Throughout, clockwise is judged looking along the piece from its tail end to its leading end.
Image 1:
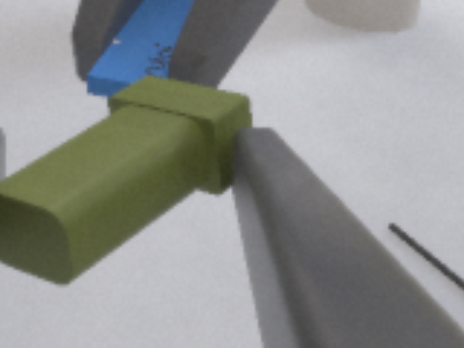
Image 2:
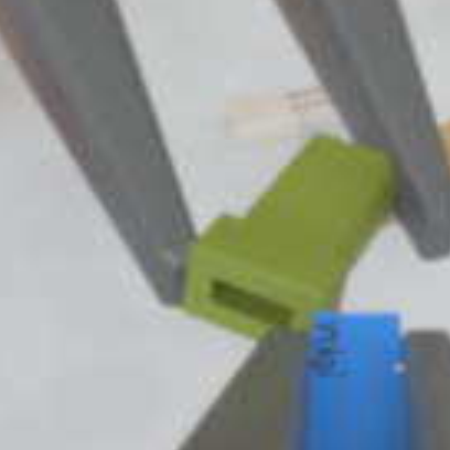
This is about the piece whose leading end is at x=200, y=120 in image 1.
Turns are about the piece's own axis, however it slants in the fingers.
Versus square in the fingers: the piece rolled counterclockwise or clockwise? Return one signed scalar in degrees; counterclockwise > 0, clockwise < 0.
10
